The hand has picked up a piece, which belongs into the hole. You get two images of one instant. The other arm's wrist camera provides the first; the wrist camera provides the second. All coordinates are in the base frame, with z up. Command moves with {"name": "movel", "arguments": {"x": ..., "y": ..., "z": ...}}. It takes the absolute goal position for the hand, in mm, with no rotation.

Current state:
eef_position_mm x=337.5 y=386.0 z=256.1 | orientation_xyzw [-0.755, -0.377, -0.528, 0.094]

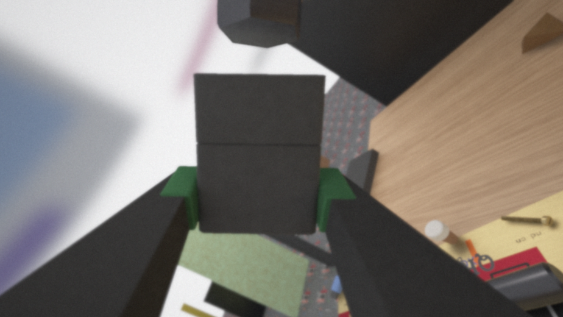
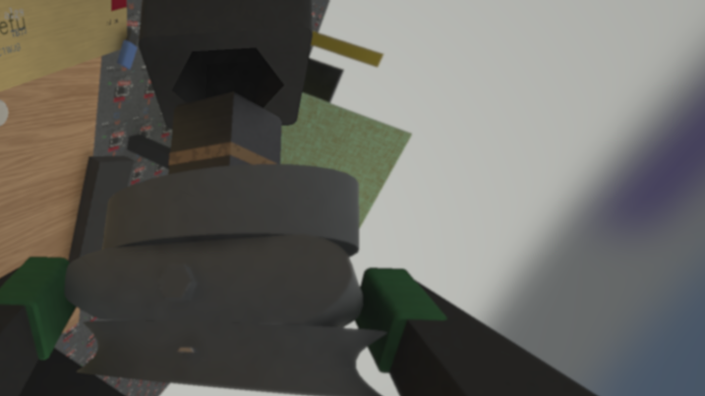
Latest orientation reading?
[-0.755, -0.377, -0.528, 0.094]
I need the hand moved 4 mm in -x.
{"name": "movel", "arguments": {"x": 333.5, "y": 386.0, "z": 256.1}}
